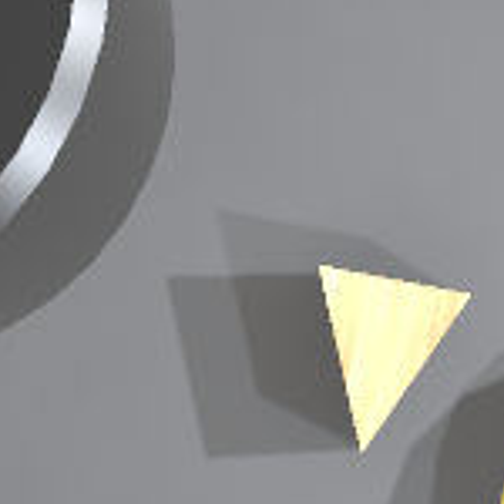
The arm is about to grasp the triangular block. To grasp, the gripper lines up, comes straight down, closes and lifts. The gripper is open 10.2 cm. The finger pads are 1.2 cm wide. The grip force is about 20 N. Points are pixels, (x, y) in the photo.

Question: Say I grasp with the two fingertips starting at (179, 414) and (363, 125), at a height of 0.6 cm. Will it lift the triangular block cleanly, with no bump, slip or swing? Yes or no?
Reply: No
